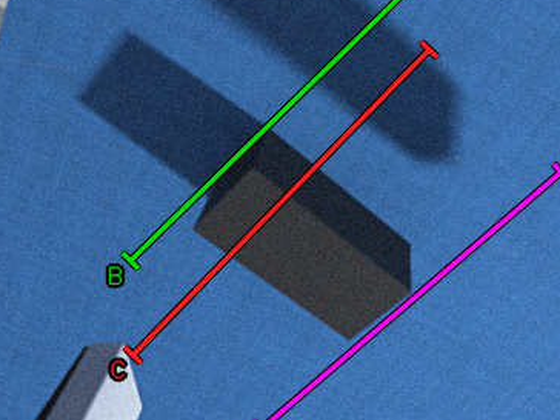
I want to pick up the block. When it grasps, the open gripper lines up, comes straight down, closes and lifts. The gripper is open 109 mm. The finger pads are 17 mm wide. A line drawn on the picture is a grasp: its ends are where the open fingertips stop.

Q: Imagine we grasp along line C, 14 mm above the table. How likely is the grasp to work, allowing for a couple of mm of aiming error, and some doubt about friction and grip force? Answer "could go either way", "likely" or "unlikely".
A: likely
